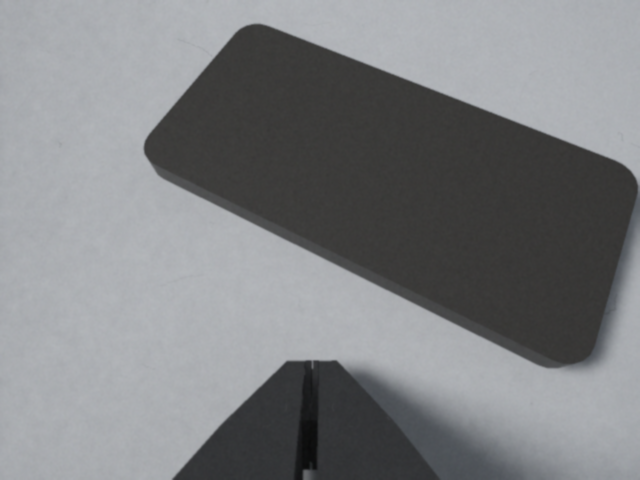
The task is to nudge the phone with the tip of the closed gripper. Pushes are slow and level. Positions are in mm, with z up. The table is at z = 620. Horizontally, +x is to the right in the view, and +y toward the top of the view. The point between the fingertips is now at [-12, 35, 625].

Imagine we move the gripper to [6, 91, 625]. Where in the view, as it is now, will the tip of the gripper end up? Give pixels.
[366, 210]

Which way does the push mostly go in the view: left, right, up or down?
up

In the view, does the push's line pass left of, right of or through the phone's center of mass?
Through it

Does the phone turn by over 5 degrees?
No.
